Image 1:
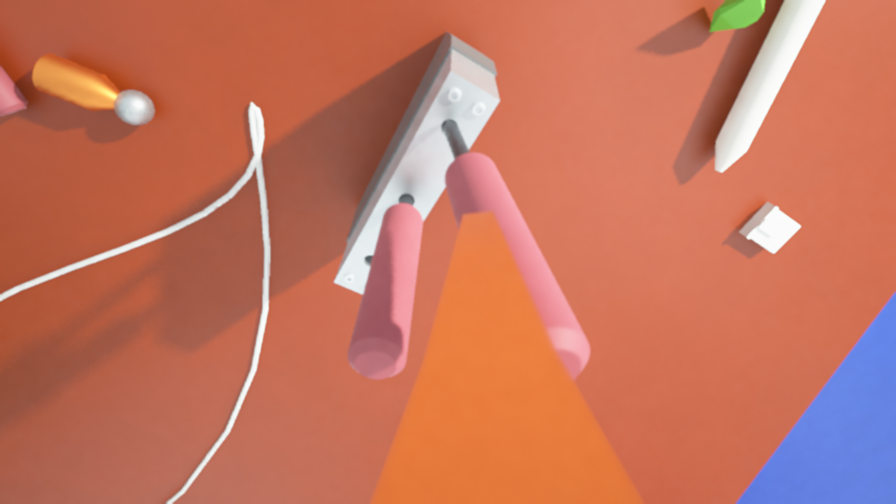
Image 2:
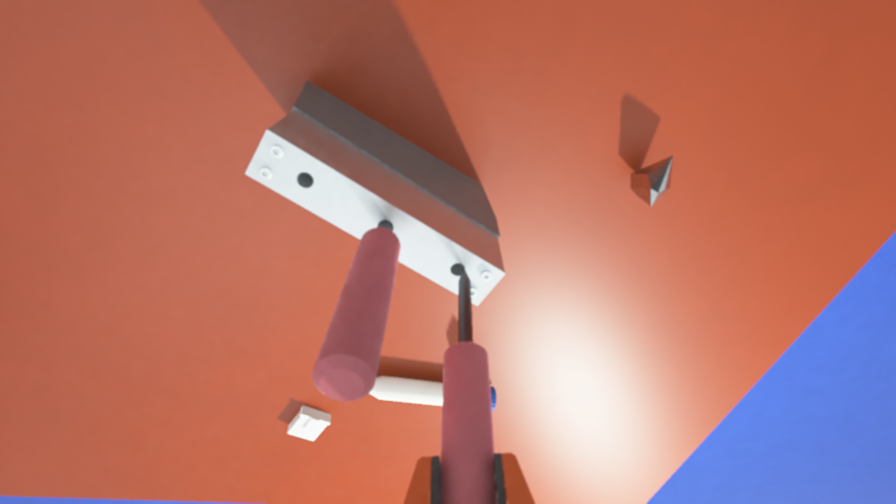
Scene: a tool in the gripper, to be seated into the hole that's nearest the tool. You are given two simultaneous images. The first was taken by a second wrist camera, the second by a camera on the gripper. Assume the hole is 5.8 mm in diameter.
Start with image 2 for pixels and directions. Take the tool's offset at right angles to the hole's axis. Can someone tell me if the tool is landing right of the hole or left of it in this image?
It's landing right of it.
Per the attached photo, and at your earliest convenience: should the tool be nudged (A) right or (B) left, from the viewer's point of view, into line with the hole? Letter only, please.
B
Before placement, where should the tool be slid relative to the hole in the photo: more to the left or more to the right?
It should be slid more to the left.
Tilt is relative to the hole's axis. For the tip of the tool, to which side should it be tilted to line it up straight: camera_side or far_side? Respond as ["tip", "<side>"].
["tip", "far_side"]
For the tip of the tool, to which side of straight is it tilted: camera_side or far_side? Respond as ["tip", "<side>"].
["tip", "camera_side"]
